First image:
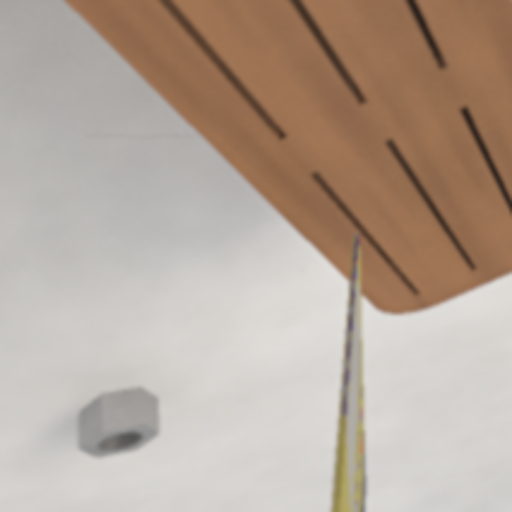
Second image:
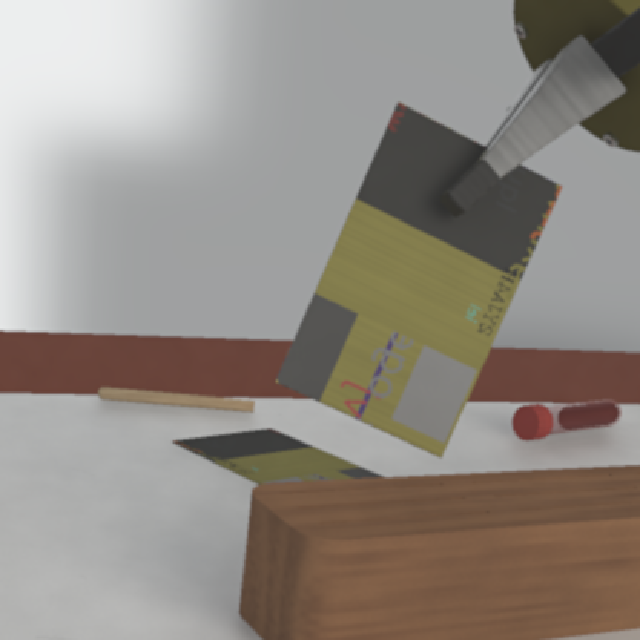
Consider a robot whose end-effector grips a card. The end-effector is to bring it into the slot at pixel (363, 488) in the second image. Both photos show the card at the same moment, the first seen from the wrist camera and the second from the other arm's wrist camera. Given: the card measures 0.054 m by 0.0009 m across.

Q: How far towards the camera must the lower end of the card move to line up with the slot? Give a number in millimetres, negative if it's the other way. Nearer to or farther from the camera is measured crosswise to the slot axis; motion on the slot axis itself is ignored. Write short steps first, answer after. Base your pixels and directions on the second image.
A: The second image: tip at [359, 420], slot at [363, 488]
The first image: tip at [360, 370], slot at [373, 242]
Let g be the gap along the axis, d the offset away from the second image's camera, and s the offset to the right in the second image
s ≈ -4.0 mm
In the second image it looks 19.2 mm out along the axis: 0.95 g + 0.31 d = 19.2
In the first image it looks -7.0 mm across the axis (right is positive): -0.94 d + 0.33 s = -7.0
Solving: g = 18.2 mm, d = 6.0 mm
Final answer: 6.0
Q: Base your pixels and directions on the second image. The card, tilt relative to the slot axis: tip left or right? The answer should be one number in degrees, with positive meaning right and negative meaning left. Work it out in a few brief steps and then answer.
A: Tip at [359, 420]
50 mm back along its center line: [429, 260]
If it were straight, that would be at [383, 244]
The difference has a component of 49.0 px right
At about 3.58 px/mm, that's 49.0 / 3.58 = 13.7 mm
Its tail end leans asin(13.7 / 50) = 16° that way, so its tip points left
Final answer: -16
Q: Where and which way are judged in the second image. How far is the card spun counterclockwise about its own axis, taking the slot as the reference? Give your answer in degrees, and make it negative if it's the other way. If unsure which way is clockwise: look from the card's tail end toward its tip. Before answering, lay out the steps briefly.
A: Across its tip, its midline runs from [279, 384] to [436, 456]
Matched to the slot, that would run from [290, 385] to [423, 453]
So it's rolled about 21° clockwise
Final answer: -21
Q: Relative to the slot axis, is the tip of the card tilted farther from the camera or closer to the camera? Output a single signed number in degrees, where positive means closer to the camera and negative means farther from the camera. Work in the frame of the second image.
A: 20
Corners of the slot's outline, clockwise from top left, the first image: [312, 177], [319, 174], [419, 291], [413, 294]
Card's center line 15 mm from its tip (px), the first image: [354, 467]
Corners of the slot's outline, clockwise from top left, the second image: [282, 492], [437, 483], [440, 485], [284, 493]
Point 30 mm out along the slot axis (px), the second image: [378, 387]
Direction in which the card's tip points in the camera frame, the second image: [-0.40, 0.91, 0.04]
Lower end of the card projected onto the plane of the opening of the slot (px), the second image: [351, 480]
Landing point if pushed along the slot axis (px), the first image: [334, 259]
